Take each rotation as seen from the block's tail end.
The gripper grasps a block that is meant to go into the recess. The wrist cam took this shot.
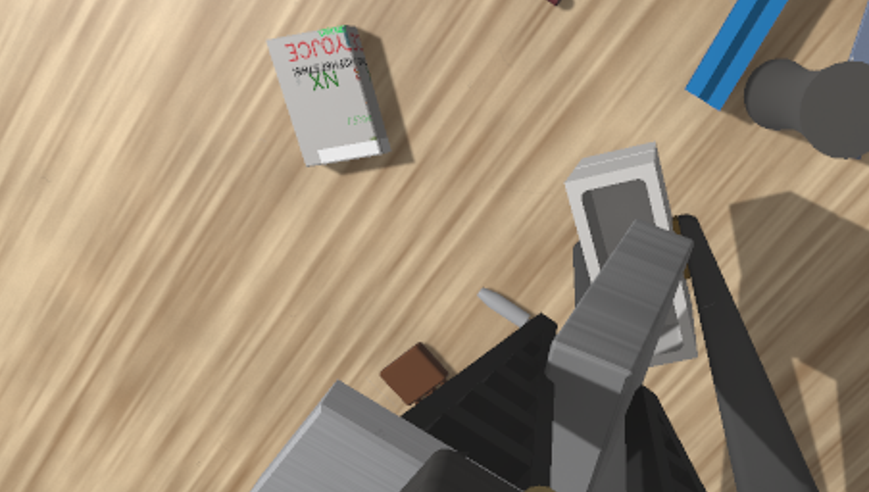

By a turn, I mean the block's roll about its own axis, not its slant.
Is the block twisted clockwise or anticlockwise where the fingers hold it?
anticlockwise
